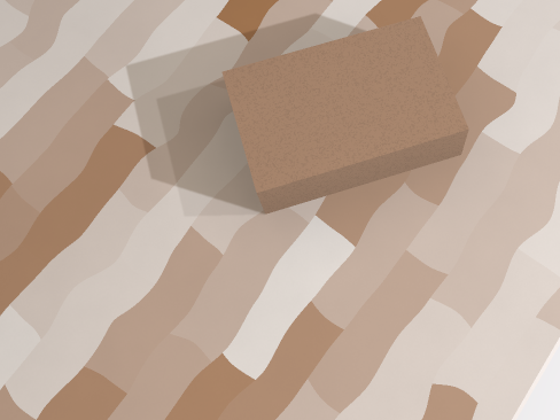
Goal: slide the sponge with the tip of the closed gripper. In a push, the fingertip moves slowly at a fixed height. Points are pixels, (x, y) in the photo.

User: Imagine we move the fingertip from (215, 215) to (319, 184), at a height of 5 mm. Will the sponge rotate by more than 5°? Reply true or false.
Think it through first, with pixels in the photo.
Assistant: In the photo, it goes mostly right.
The center of mass is at (343, 114). Projected to the push's height, it's at (344, 123).
The push's line passes below the center of mass.
Pushing right, below the center of mass, turns it counterclockwise.
Answer: true
